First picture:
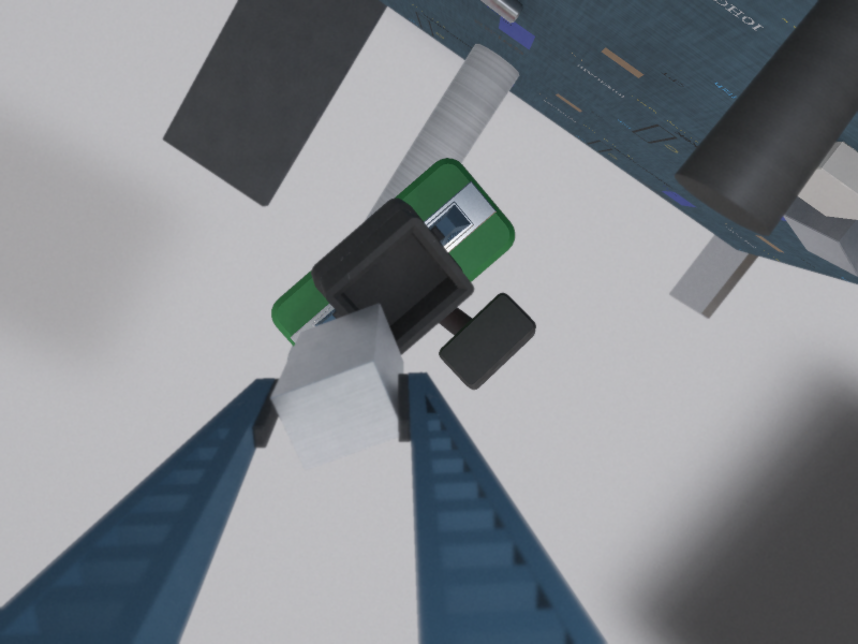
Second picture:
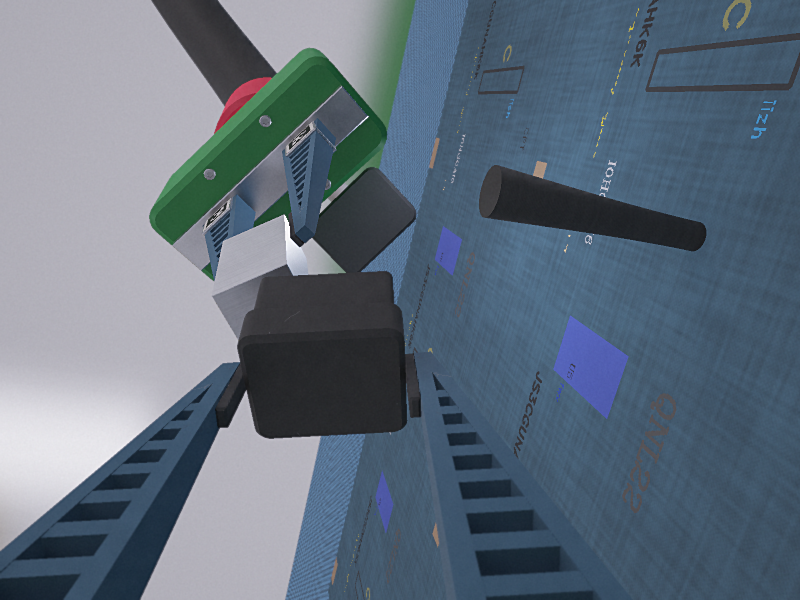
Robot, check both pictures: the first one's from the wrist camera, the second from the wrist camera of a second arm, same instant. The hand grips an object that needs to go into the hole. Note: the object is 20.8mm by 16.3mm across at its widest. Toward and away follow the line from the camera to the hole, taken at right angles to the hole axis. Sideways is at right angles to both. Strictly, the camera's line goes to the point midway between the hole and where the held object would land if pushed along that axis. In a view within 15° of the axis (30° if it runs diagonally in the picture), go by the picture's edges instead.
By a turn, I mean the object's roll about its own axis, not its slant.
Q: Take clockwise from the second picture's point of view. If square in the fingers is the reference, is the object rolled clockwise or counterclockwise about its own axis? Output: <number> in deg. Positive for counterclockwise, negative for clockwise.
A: -19
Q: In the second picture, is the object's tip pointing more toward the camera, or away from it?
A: Toward
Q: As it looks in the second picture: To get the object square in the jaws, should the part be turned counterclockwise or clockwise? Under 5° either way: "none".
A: Counterclockwise
